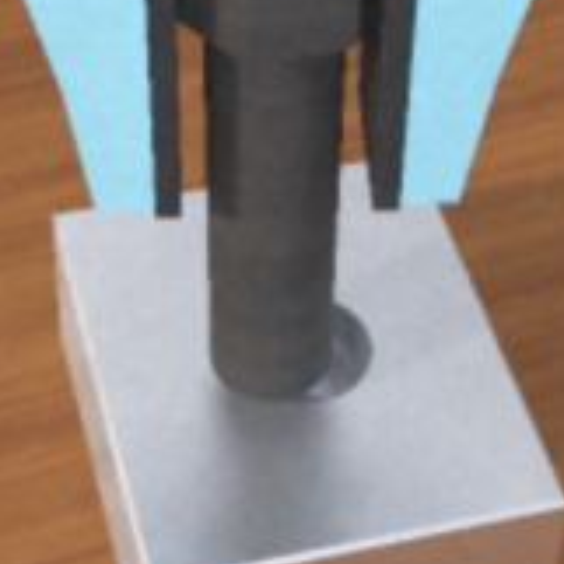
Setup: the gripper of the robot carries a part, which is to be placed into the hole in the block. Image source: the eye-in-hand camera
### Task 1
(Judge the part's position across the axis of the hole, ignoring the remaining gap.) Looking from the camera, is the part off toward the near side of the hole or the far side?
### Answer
Near side
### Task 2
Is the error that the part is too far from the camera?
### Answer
No
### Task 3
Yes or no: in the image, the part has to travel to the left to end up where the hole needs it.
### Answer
No
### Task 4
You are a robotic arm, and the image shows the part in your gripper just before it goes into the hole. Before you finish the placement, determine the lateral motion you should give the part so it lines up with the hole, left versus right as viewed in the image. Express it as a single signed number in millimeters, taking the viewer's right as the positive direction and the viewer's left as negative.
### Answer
+2.7 mm
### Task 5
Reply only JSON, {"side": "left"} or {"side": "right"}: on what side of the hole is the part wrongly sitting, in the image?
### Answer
{"side": "left"}
